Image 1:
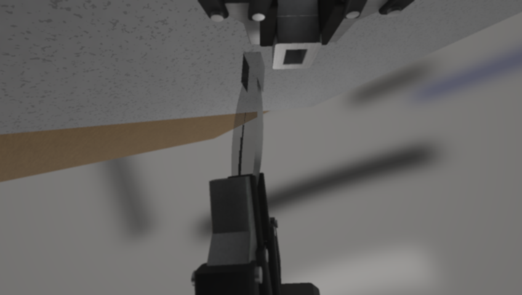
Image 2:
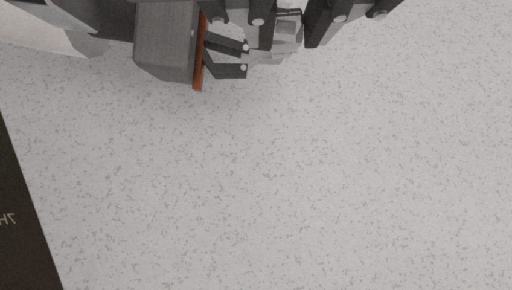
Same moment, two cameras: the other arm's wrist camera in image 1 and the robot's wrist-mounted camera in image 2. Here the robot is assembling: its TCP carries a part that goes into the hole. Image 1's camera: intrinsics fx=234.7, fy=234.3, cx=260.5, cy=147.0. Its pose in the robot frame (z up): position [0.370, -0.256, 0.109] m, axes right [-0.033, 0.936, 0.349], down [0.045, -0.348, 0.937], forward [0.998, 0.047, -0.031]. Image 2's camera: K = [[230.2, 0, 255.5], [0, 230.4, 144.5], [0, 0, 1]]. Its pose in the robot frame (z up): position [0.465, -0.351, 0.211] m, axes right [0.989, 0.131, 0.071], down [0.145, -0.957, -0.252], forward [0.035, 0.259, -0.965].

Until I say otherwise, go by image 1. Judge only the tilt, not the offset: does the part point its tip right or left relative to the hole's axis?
right
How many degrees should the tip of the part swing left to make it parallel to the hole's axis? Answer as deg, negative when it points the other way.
+5.3
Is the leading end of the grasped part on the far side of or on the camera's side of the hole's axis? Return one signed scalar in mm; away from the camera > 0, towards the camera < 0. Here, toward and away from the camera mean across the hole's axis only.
-2.6
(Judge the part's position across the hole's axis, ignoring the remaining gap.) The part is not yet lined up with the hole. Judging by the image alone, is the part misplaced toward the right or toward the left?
Toward the left
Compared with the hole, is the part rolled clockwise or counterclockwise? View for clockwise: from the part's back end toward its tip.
counterclockwise
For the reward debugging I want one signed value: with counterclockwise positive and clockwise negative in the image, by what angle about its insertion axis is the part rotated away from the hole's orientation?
9.2°
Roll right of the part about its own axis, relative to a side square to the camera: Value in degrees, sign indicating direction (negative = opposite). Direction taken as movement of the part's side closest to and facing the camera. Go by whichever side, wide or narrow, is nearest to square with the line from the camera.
-12.6
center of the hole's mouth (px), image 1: [294, 57]
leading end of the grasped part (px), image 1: [254, 58]
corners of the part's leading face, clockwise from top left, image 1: [244, 52], [260, 51], [264, 64], [249, 65]
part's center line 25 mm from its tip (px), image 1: [251, 109]
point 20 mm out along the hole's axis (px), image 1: [296, 97]
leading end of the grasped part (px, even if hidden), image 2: [281, 52]
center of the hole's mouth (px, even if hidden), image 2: [285, 27]
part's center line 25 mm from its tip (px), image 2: [283, 43]
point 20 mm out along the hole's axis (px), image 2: [288, 13]
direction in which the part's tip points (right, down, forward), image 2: [0.06, -0.16, 0.99]
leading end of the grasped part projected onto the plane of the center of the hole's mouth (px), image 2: [281, 53]
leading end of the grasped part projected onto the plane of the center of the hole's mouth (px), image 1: [254, 57]
